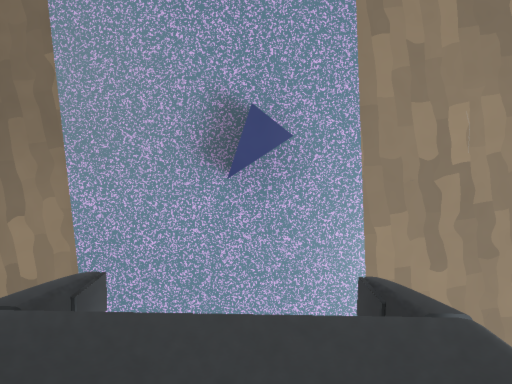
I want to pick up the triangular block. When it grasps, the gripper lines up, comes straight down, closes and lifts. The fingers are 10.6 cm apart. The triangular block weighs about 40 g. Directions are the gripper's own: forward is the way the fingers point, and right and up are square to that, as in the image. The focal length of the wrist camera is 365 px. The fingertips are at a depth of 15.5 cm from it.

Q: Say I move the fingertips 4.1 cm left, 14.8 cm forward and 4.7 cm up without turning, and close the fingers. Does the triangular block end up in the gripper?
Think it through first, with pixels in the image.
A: Open fingertips: (126, 167) and (257, 170)
Their height above the table: 1.7 cm
Way in: a finger hits the triangular block at (261, 156).
Answer: No.

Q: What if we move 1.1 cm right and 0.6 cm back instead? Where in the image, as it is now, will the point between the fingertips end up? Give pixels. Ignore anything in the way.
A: (258, 299)

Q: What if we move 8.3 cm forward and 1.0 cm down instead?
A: (239, 260)

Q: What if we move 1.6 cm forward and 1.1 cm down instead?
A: (234, 303)

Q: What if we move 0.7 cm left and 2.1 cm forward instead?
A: (220, 276)
